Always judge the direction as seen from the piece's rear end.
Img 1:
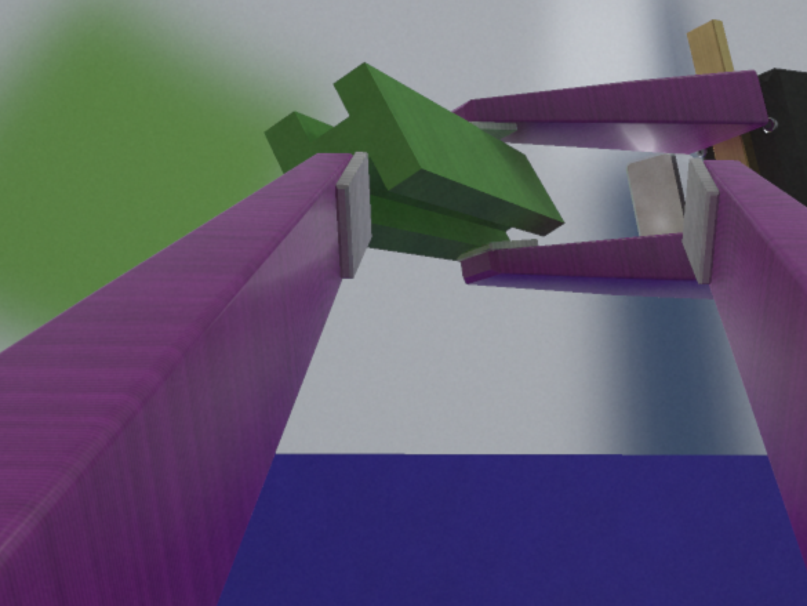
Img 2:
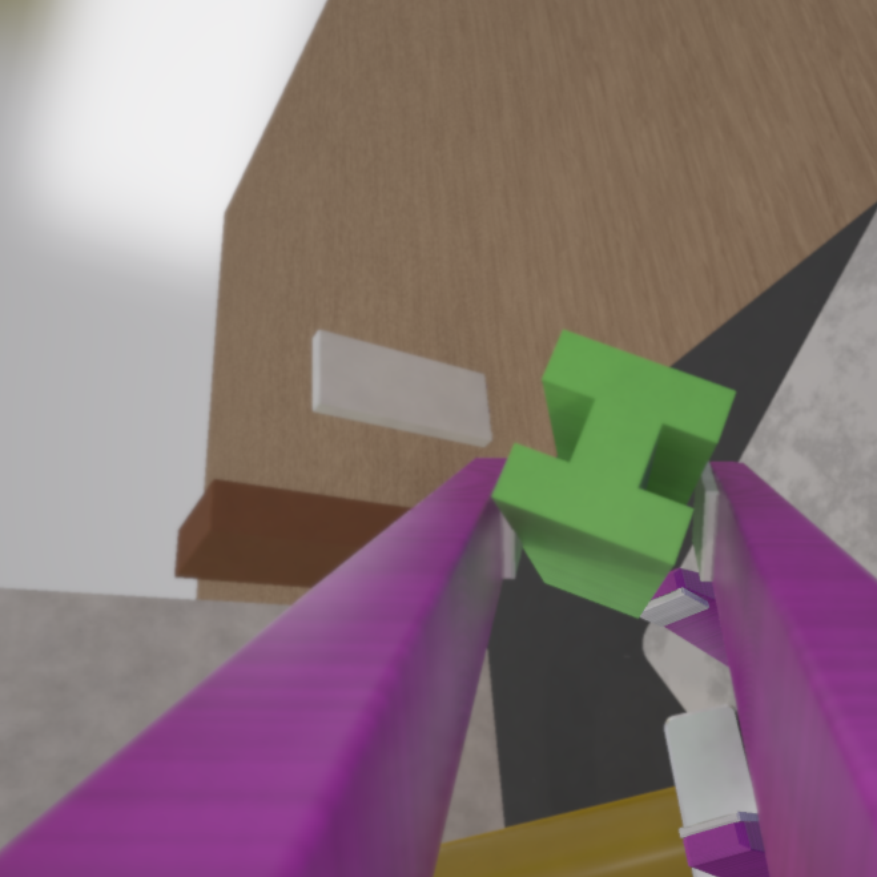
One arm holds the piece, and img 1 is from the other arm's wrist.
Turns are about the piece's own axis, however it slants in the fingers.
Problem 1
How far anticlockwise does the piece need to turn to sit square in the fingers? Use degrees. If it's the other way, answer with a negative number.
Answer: +20
